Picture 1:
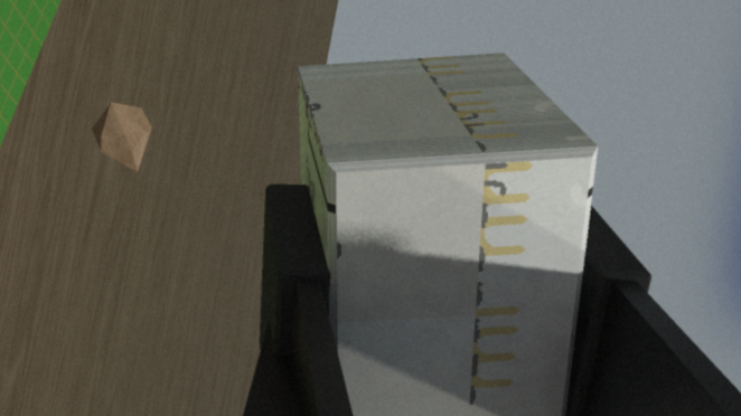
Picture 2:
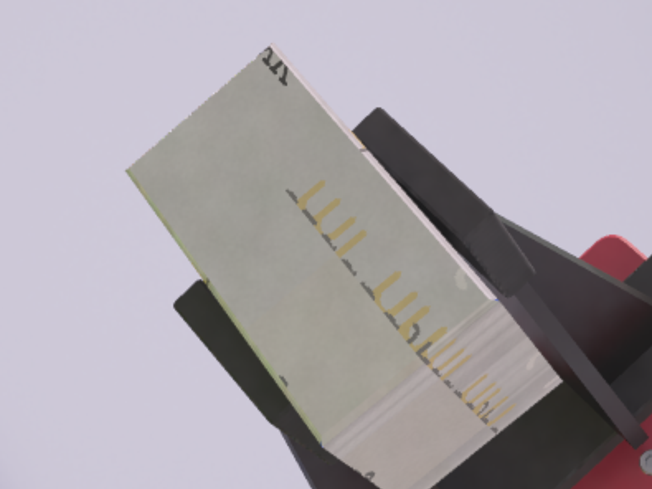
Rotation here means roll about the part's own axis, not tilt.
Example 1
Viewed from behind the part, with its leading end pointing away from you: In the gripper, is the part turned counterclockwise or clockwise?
Counterclockwise

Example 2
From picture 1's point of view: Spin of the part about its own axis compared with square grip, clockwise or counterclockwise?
Counterclockwise

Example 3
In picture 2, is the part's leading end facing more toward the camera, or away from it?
Toward

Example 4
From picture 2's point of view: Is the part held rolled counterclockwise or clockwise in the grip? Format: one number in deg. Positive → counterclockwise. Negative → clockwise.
-4.4

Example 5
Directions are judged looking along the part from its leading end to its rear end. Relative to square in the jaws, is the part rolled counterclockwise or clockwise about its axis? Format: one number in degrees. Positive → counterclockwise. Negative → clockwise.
-4.4
